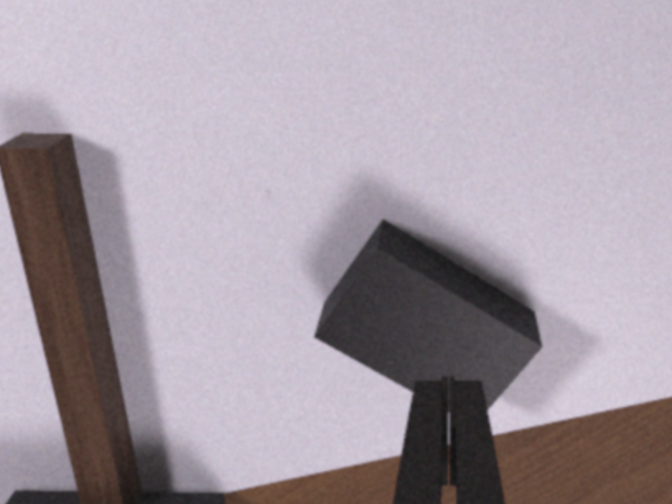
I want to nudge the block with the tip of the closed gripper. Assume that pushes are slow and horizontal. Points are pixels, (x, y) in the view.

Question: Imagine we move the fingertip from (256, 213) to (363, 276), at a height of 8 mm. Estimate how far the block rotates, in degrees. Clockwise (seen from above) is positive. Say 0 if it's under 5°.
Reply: 0
